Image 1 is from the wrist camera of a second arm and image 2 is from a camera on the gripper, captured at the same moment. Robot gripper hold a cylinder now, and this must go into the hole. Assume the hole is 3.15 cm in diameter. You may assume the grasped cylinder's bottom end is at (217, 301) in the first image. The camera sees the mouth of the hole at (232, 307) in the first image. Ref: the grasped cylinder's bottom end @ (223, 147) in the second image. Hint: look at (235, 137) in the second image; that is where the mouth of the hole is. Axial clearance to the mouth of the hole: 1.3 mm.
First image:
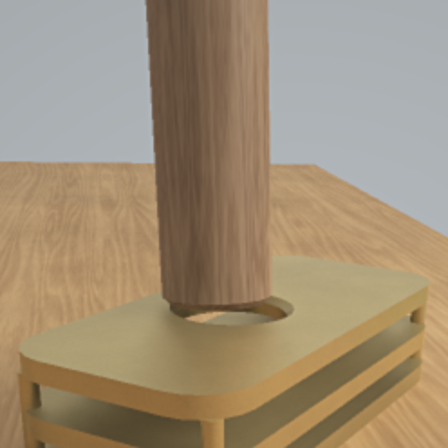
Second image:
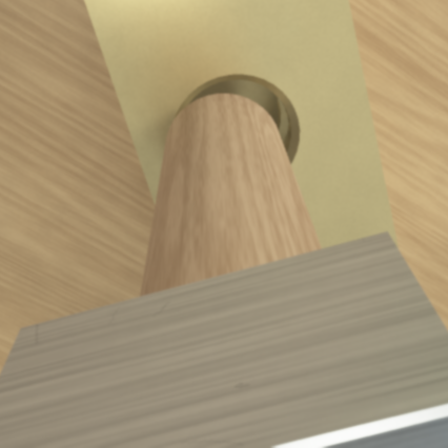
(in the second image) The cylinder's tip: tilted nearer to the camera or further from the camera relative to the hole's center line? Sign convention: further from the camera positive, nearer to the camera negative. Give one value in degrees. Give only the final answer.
3
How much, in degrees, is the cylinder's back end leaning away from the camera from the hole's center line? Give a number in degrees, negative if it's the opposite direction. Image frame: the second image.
-3
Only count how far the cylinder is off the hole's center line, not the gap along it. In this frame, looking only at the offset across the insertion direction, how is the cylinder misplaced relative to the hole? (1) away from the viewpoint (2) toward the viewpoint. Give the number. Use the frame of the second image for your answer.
1
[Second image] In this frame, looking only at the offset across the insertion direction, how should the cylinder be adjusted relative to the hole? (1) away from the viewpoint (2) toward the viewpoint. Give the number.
2
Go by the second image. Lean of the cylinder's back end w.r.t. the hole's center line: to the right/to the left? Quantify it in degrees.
Left, 4 degrees
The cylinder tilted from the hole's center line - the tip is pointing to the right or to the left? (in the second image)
Right
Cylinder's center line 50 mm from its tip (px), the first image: (211, 114)
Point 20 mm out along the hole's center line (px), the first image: (232, 236)
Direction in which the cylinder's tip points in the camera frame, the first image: [0.00, 0.94, 0.33]
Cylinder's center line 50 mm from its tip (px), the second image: (230, 226)
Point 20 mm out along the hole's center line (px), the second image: (246, 164)
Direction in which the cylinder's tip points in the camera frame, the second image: [-0.02, -0.31, 0.95]
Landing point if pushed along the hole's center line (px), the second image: (222, 146)
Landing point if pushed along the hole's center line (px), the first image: (217, 305)
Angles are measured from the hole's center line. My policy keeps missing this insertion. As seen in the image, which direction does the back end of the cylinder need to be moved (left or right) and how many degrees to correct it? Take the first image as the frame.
Right, 2 degrees
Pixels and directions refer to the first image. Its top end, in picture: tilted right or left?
left
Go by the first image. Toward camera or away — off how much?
1.2 mm away from the camera.
